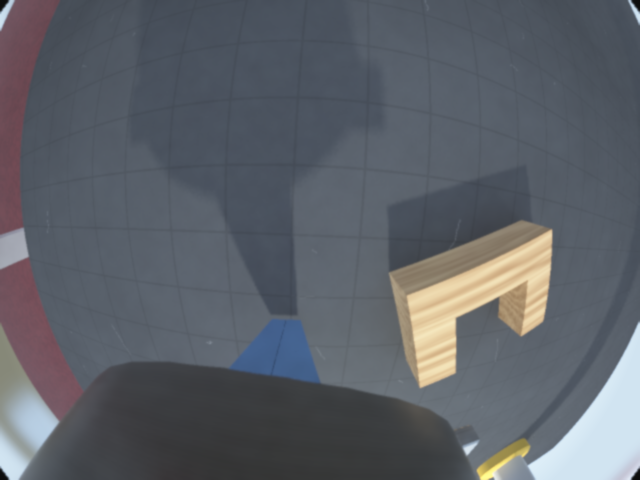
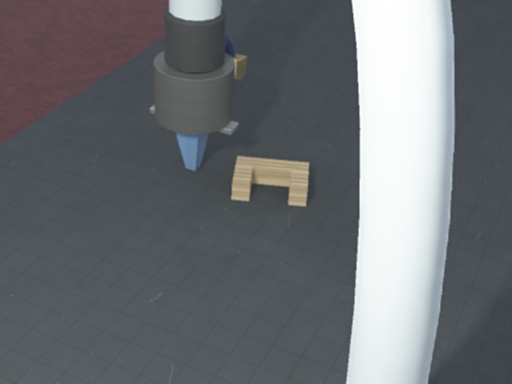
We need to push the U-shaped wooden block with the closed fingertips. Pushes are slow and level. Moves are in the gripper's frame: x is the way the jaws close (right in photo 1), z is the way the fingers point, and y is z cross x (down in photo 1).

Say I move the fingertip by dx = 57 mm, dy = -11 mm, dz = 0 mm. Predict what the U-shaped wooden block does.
It slides along with almost no turn.
